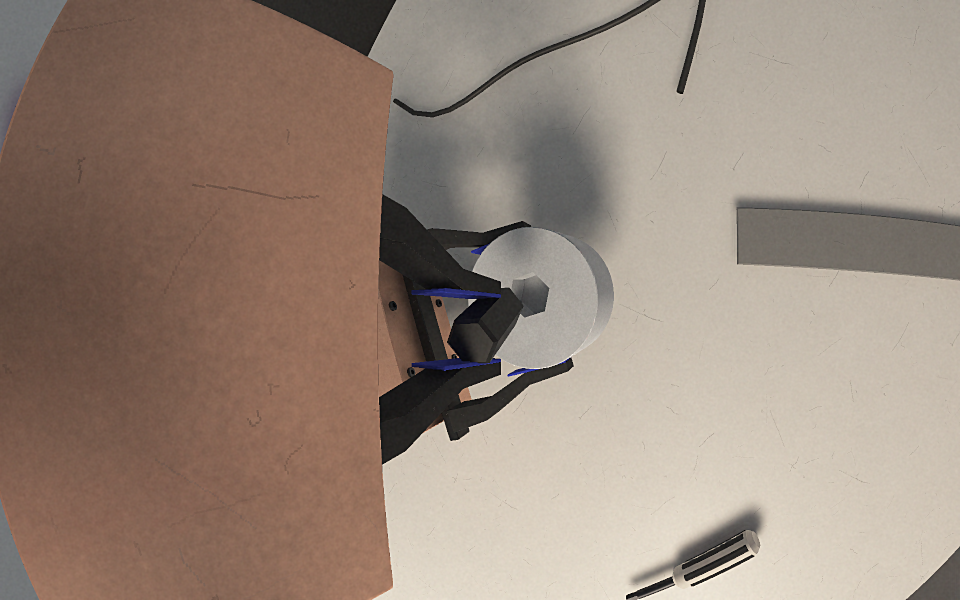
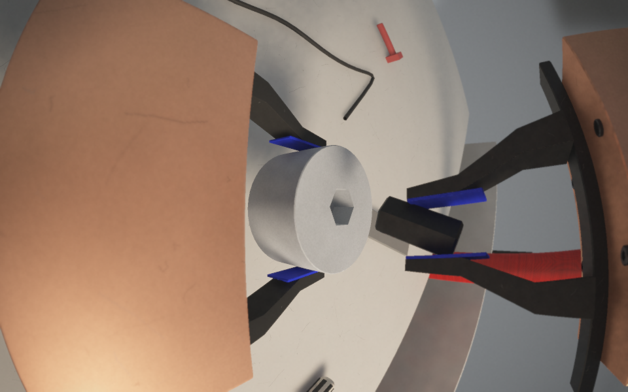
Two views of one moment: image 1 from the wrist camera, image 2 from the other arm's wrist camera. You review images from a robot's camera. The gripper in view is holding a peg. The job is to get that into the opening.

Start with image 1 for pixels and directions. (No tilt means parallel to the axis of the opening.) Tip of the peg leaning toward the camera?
No
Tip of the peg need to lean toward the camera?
Yes
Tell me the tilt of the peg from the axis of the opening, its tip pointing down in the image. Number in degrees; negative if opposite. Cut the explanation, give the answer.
-17
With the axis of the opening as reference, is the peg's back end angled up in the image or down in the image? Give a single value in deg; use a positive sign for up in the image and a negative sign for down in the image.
-17
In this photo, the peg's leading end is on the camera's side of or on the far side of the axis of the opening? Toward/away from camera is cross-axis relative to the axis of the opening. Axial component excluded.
Far side
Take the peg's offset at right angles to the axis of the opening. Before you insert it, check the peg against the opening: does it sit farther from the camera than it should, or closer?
Farther
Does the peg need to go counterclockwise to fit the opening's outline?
Yes
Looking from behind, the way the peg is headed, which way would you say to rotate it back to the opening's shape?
Counterclockwise.
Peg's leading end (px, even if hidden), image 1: [502, 306]
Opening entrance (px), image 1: [528, 295]
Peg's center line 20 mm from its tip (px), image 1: [484, 326]
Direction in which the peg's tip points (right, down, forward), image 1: [0.33, -0.34, 0.88]
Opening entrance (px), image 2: [342, 206]
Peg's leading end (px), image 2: [383, 214]
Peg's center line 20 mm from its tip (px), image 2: [427, 230]
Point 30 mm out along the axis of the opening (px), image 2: [401, 207]
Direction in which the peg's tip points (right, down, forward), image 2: [-0.77, -0.30, 0.57]
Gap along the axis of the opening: 22.4 mm
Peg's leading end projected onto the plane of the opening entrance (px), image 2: [340, 212]
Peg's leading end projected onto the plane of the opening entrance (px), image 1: [527, 302]
